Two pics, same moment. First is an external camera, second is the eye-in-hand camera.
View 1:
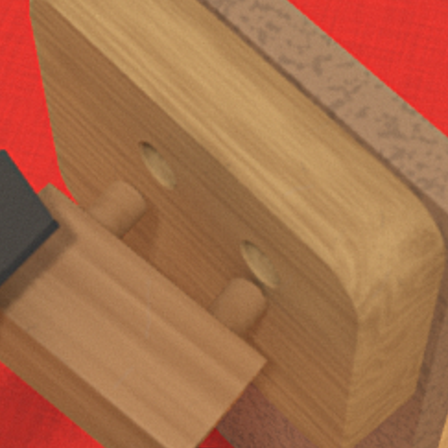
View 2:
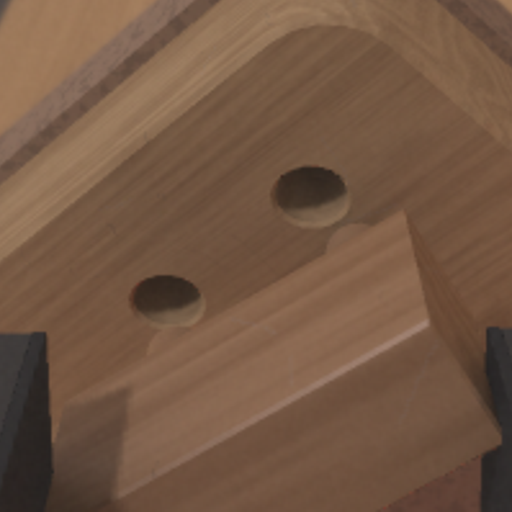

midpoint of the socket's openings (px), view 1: (207, 214)
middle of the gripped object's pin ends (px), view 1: (190, 244)
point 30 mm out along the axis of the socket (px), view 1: (58, 327)
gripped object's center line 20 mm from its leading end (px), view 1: (114, 326)
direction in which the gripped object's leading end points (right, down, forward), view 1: [0.57, -0.63, 0.52]
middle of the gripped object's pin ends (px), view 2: (267, 300)
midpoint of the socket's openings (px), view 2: (237, 251)
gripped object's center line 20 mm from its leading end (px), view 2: (267, 404)
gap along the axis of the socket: 3.7 mm
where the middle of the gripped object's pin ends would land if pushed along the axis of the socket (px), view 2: (268, 277)
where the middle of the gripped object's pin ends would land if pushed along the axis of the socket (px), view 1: (207, 231)
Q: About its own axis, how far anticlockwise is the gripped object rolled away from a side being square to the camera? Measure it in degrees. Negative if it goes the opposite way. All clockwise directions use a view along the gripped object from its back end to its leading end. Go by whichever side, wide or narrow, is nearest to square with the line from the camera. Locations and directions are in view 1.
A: 8
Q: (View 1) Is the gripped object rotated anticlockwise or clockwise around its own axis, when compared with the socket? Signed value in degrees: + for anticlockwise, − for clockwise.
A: -13
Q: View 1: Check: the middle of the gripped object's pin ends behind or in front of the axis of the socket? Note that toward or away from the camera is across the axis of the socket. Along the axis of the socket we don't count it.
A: behind
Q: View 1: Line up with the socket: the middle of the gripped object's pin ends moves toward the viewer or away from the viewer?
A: toward
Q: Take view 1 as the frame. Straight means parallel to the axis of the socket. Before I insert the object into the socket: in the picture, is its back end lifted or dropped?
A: Dropped
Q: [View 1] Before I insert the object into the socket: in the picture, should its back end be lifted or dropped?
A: Lifted
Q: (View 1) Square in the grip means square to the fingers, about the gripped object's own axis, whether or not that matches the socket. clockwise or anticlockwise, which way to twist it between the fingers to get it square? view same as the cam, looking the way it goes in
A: clockwise
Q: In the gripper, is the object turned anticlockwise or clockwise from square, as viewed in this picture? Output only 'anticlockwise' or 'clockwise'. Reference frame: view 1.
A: anticlockwise
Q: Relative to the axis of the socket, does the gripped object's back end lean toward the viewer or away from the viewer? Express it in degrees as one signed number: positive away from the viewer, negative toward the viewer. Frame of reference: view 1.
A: -14
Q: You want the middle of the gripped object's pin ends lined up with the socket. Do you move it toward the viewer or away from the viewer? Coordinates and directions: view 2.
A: toward
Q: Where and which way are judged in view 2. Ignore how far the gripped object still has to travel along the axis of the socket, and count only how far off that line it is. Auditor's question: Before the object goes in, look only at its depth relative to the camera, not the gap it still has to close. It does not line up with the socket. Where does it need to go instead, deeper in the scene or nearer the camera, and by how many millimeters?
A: Nearer the camera, 3.7 mm
